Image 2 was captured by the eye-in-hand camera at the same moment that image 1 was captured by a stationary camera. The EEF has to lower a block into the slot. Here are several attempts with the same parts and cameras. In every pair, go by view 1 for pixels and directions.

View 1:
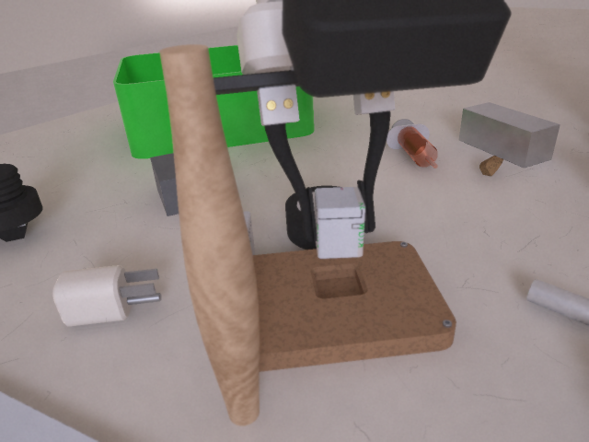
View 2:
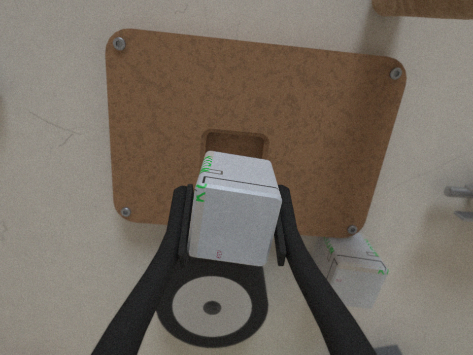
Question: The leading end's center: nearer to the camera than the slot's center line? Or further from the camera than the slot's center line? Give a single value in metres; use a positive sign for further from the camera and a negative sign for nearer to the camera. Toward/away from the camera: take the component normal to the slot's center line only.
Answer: -0.0003

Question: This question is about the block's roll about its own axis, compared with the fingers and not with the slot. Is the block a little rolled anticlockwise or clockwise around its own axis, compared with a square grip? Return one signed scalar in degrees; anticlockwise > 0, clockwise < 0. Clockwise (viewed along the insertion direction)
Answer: -10
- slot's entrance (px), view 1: (338, 280)
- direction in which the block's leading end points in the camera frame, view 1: [0.03, 0.86, 0.51]

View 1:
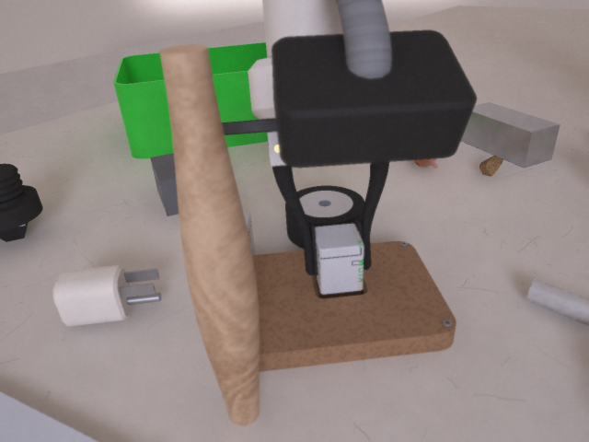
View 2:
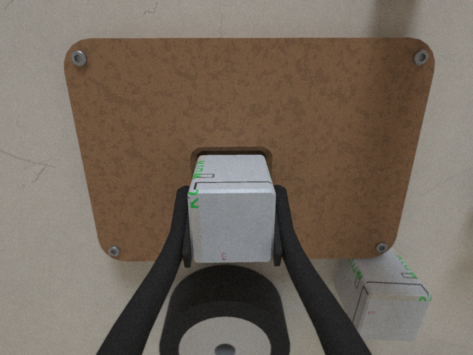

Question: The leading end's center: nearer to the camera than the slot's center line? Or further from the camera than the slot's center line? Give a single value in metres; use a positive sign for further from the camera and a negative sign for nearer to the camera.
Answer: 0.0000

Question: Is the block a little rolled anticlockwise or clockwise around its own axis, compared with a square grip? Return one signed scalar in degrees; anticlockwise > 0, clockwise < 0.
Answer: 0
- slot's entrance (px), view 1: (338, 280)
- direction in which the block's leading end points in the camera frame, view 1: [0.05, 0.86, 0.50]

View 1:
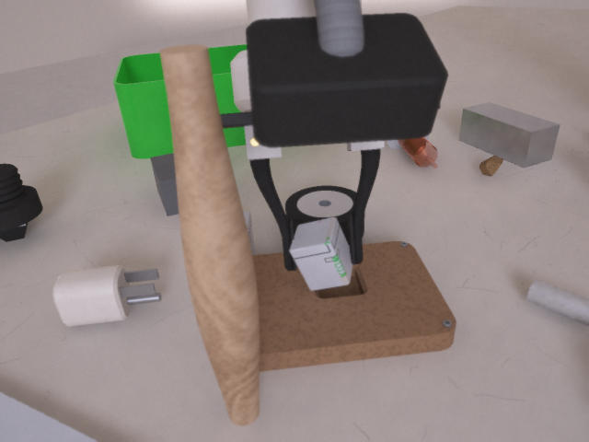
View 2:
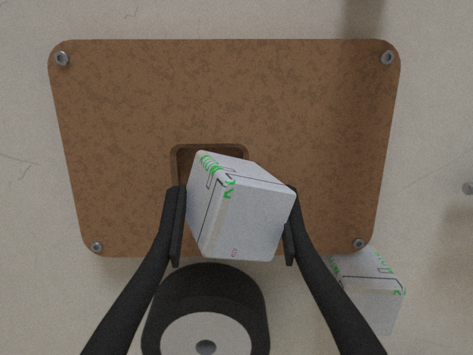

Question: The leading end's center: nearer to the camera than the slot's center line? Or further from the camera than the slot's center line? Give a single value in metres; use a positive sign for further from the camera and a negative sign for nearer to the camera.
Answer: -0.0004

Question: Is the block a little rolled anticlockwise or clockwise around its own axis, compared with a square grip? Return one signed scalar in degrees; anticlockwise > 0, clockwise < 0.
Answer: -19
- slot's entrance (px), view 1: (338, 280)
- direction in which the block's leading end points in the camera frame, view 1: [0.39, 0.78, 0.48]

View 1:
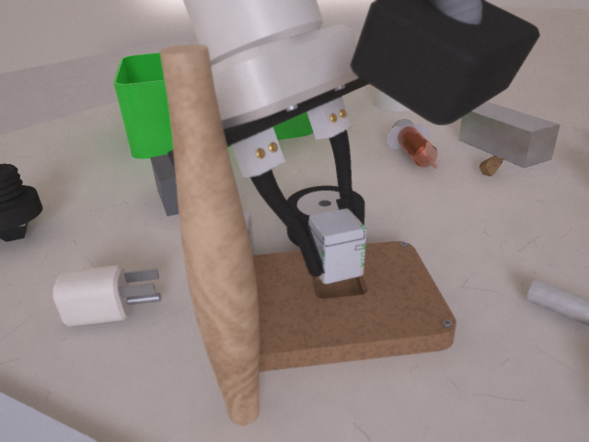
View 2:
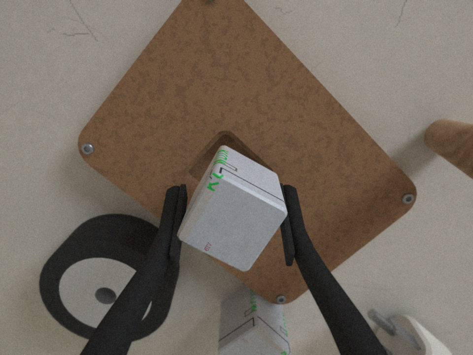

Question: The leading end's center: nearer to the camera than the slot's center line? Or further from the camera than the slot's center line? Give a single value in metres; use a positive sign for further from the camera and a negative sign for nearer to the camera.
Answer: -0.0027

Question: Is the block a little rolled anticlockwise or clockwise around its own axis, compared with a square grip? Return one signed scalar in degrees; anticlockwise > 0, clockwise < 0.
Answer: -30
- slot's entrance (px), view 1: (338, 280)
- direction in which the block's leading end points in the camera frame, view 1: [0.01, 0.87, 0.50]
